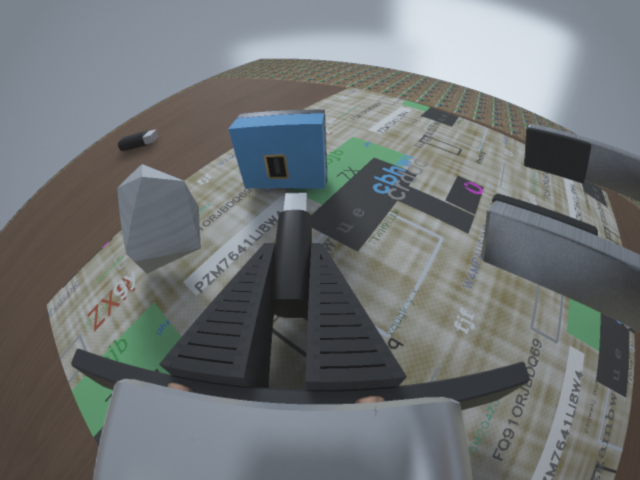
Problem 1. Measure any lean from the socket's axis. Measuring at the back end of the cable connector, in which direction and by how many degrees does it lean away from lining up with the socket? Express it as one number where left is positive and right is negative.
-6°

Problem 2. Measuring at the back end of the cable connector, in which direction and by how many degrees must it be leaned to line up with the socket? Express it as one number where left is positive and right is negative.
+6°

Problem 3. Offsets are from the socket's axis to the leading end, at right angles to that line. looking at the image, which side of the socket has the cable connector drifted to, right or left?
right

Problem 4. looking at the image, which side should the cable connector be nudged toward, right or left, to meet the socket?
left

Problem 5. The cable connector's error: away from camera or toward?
Toward the camera.

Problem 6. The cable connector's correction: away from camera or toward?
Away from the camera.

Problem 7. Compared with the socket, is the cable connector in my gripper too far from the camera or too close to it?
It's too close to the camera.
